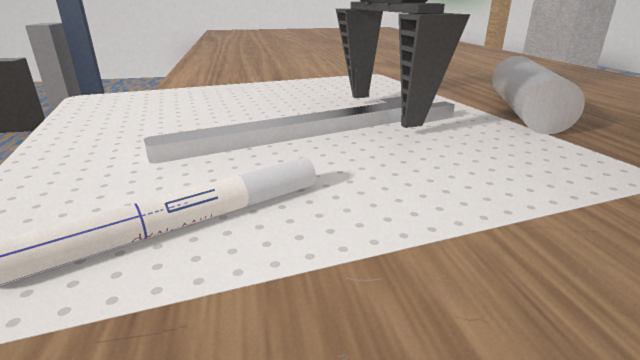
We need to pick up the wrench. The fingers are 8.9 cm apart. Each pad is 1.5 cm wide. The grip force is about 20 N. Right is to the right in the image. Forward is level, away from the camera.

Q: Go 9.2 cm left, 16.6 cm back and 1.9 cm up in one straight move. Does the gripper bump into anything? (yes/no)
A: no
